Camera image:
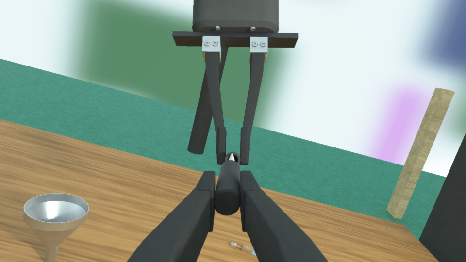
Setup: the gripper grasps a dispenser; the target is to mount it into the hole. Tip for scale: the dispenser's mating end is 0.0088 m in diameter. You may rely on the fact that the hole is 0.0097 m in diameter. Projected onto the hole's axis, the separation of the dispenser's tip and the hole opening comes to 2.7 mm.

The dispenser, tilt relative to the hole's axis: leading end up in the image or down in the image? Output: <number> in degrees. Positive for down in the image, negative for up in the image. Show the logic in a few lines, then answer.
Leading end at (232, 154)
50 mm back along its center line: (230, 168)
If it were straight, that would be at (231, 146)
The difference has a component of 21.9 px down in the image
At about 1.35 px/mm, that's 21.9 / 1.35 = 16.2 mm
Its tail end leans asin(16.2 / 50) = 19° that way, so its leading end points up in the image
Answer: -19

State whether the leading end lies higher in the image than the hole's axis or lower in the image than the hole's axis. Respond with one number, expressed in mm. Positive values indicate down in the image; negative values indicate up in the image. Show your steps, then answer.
Leading end at (232, 154), hole at (232, 159)
Gap along the axis ≈ 2.7 mm
Pushed straight in, it lands at (232, 154)
Its miss has a component of 4.7 px up in the image
Scale that way ≈ 1.11 px/mm
Offset = 4.7 / 1.11 = 4.2 mm
Answer: -4.2

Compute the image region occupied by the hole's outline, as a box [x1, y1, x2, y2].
[227, 154, 238, 165]

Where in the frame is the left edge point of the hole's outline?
(227, 159)

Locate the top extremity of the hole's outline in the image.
(232, 154)

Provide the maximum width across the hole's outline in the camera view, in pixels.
11

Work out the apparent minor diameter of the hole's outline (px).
11

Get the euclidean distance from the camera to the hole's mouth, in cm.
29.2 cm

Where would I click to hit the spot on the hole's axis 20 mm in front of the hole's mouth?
(232, 157)
